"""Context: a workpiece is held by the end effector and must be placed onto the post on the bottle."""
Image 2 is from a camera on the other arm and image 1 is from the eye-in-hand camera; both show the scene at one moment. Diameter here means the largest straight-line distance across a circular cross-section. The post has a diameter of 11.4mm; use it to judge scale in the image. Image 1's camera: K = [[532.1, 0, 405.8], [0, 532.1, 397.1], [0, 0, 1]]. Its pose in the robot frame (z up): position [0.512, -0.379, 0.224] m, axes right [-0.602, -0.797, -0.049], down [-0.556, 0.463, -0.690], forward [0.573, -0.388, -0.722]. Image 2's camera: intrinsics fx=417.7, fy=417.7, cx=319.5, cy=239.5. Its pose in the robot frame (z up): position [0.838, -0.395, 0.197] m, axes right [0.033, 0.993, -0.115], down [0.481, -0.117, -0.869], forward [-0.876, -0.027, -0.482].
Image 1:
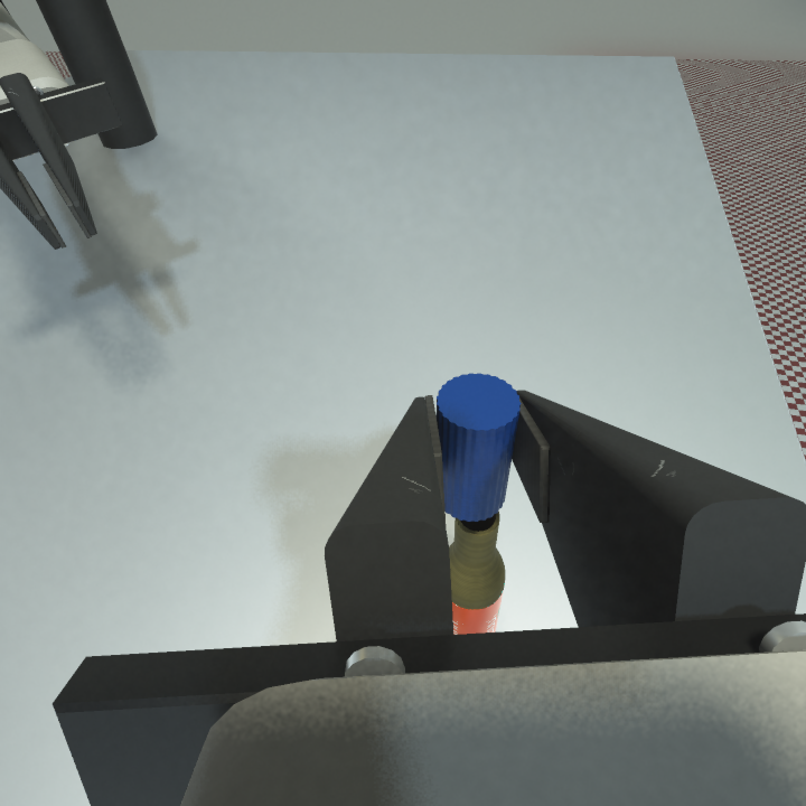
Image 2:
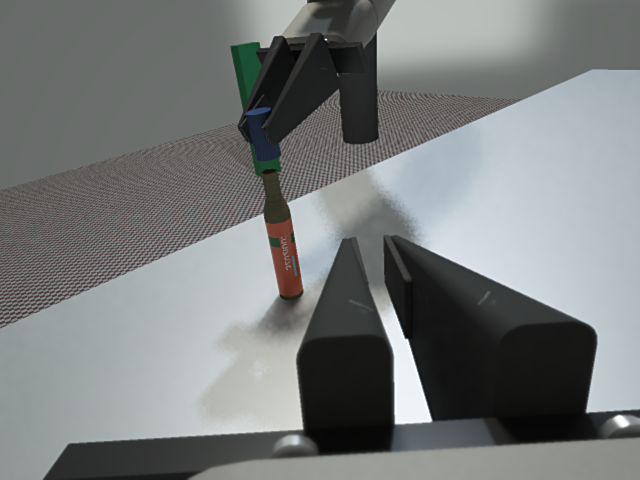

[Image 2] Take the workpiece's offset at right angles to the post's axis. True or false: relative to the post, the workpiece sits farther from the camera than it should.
False
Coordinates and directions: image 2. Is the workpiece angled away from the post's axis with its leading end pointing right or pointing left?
Right
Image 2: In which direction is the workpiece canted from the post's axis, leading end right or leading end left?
Right
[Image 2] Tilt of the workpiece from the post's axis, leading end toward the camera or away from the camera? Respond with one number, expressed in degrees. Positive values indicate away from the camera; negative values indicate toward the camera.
1
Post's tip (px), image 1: (477, 515)
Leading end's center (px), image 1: (470, 491)
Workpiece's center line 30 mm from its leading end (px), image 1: (478, 401)
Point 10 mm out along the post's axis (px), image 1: (479, 493)
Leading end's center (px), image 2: (269, 156)
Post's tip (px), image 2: (269, 171)
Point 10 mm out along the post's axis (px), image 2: (266, 157)
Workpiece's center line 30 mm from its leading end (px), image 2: (258, 111)
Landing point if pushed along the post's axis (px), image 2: (271, 171)
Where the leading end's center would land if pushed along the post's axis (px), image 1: (468, 515)
